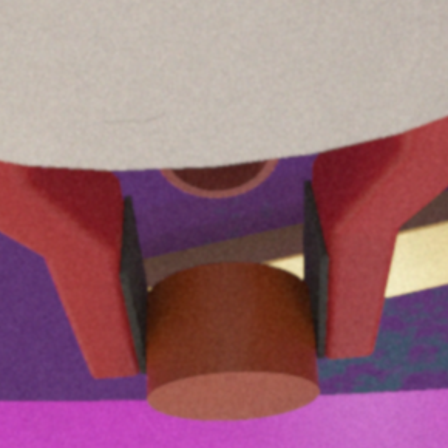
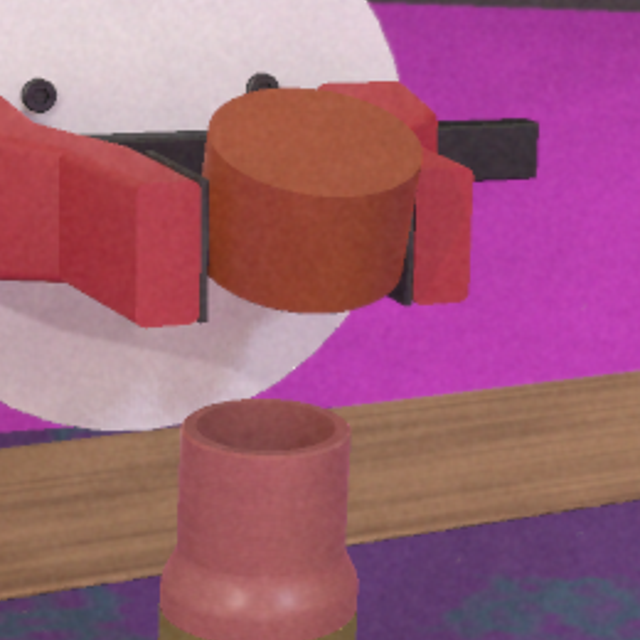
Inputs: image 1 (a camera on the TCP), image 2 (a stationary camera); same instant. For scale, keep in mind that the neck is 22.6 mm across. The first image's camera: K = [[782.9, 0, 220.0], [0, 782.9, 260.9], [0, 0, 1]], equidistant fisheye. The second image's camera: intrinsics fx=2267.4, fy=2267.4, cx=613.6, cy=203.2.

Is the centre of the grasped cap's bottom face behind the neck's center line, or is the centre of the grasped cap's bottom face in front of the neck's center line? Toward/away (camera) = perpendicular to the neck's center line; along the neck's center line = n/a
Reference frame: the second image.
In front

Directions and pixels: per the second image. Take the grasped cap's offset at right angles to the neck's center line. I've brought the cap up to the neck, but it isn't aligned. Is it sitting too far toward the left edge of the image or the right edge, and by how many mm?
The right edge, 3.2 mm

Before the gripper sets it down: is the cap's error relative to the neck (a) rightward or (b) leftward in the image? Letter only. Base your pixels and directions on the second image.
a

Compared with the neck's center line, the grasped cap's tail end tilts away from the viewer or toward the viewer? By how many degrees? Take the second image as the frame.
Toward, 16°

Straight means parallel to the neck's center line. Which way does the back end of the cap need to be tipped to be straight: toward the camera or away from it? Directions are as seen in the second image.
The back end needs to be tipped away from the camera.

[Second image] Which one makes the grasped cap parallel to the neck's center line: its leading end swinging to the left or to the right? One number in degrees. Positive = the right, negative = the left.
+5
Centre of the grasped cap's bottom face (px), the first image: [228, 297]
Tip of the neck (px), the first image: [217, 151]
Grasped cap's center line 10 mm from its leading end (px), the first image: [231, 355]
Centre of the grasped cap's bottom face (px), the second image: [298, 256]
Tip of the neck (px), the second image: [266, 425]
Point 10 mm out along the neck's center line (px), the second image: [269, 354]
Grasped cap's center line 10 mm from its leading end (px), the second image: [308, 189]
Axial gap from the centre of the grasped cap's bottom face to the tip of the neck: 26.1 mm
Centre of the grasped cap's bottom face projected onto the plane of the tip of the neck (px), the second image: [290, 449]
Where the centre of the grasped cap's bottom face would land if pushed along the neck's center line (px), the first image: [219, 190]
